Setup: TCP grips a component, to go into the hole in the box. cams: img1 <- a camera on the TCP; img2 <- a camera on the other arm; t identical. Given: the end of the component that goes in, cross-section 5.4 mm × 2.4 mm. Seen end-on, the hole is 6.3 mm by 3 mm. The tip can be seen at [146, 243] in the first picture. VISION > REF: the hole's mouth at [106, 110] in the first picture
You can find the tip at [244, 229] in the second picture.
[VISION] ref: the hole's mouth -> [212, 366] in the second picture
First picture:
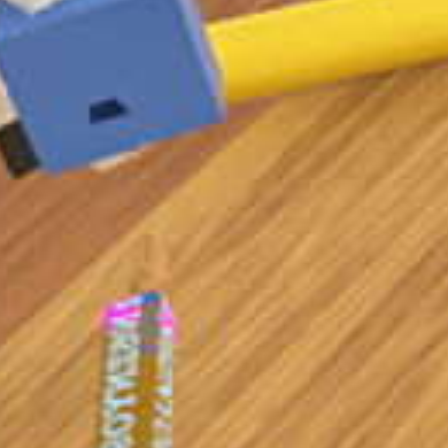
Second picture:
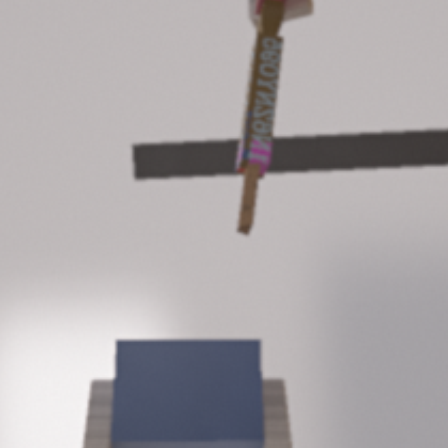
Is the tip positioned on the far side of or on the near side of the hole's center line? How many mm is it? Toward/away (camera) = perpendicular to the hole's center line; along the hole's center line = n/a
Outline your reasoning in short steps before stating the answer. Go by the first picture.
The first picture: tip at [146, 243], hole at [106, 110]
The second picture: tip at [244, 229], hole at [212, 366]
Let g be the gap along the axis, d the offset away from the first picture's camera, and s the offset to the right in the first picture
s ≈ 6.5 mm
In the first picture it looks 16.4 mm out along the axis: 0.46 g + 0.89 d - 0.03 s = 16.4
In the second picture it looks 25.1 mm out along the axis: 0.94 g + 0.13 d - 0.32 s = 25.1
Solving: g = 28.4 mm, d = 4.0 mm
So: 4.0 mm to the far side
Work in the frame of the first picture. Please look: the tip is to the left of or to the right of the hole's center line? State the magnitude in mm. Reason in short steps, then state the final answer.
Tip at [146, 243], hole at [106, 110]
Gap along the axis ≈ 28.4 mm
Pushed straight in, it lands at [150, 138]
Its miss has a component of 45.4 px right
Scale that way ≈ 6.99 px/mm
Offset = 45.4 / 6.99 = 6.5 mm
So: 6.5 mm right
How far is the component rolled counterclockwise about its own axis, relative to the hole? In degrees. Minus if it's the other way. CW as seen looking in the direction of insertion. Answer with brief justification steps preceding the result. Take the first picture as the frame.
Across its tip, its midline runs from [128, 250] to [164, 237]
Matched to the hole, that would run from [127, 248] to [165, 239]
So it's rolled about 6° counterclockwise
So: 6
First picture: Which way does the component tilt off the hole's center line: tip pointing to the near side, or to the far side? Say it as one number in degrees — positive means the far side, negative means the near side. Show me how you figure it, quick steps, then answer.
Tip at [146, 243]
30 mm back along its center line: [134, 416]
If it were straight, that would be at [141, 387]
The difference has a component of 30.9 px to the far side
At about 6.95 px/mm, that's 30.9 / 6.95 = 4.4 mm
Its back end leans asin(4.4 / 30) = 8° that way, so its tip points to the near side
So: -8
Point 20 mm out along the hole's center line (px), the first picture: [100, 180]
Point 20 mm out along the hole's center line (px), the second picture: [211, 259]
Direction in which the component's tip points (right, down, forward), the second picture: [-0.11, 0.91, -0.40]
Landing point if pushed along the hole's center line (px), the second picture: [248, 375]
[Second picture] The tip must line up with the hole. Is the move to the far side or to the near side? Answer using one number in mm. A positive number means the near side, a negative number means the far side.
4.6
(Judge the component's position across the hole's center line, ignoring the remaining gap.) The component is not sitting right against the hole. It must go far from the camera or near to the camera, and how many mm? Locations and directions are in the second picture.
Near to the camera, by 4.6 mm.
